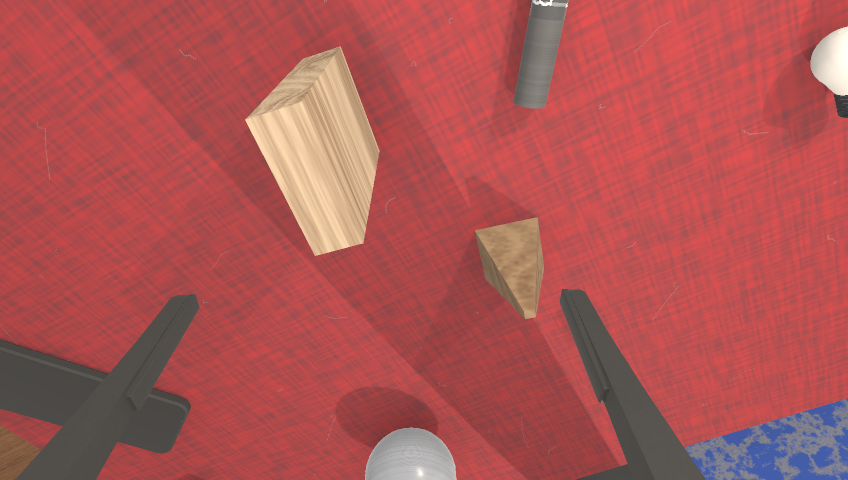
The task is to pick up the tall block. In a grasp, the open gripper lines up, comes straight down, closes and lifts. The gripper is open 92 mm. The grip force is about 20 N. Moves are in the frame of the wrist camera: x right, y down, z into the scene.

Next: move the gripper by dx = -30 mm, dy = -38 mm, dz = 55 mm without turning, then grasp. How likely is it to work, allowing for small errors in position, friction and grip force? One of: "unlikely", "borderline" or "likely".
likely

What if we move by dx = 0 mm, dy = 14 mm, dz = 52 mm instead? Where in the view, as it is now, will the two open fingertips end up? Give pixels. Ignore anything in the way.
[266, 319] and [519, 316]

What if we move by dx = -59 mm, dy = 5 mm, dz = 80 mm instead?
[148, 288] and [366, 285]

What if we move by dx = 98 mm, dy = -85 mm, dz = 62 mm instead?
[531, 58] and [770, 55]

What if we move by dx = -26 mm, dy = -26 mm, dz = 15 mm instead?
[131, 201] and [454, 197]

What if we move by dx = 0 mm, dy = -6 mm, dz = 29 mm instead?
[241, 270] and [534, 266]

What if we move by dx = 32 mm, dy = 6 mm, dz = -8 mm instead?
[316, 328] and [705, 322]

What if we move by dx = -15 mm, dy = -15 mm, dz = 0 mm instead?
[138, 240] and [501, 236]
